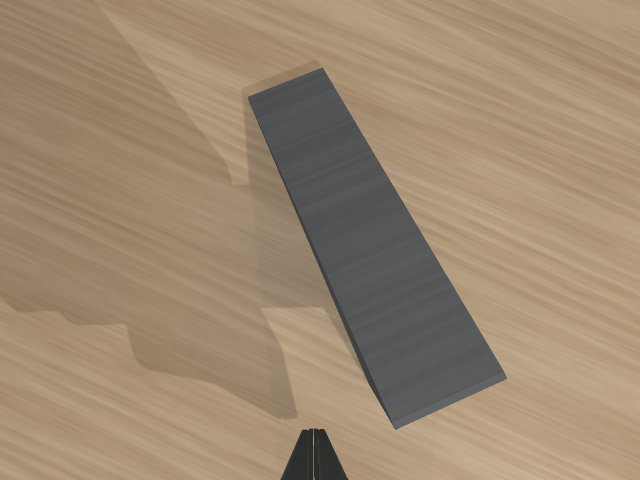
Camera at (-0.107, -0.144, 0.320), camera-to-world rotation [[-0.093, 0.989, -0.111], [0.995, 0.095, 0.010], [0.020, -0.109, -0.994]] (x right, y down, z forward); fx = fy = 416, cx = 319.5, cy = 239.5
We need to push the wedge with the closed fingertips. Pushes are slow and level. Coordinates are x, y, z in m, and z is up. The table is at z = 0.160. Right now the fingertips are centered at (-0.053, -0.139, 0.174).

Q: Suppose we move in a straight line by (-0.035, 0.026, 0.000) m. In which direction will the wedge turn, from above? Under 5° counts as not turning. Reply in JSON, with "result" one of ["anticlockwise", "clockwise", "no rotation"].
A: {"result": "anticlockwise"}
